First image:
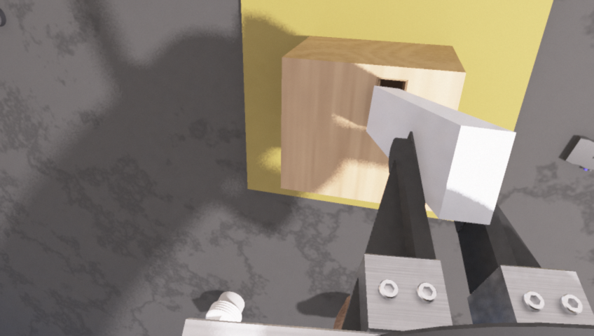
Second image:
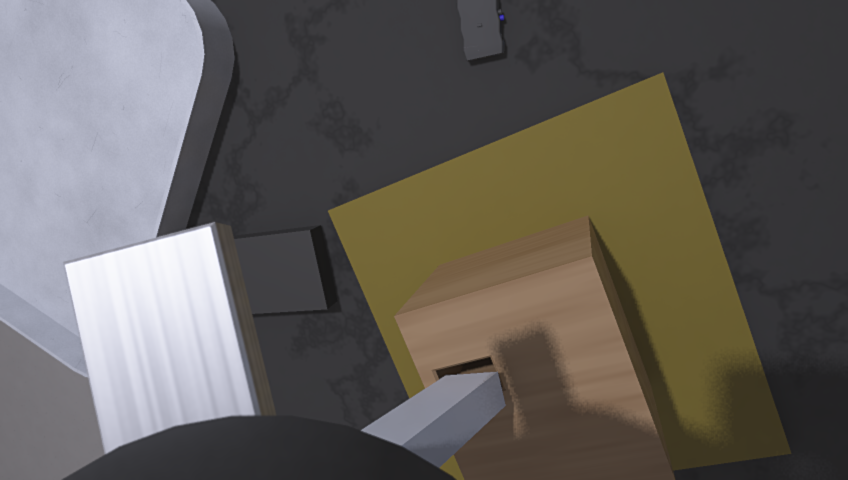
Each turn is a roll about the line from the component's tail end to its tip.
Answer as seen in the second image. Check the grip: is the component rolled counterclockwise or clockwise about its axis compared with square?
clockwise
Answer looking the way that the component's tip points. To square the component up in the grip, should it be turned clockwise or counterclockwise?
counterclockwise
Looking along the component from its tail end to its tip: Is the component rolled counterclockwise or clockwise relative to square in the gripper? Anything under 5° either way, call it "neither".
neither
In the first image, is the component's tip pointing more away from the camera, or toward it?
away
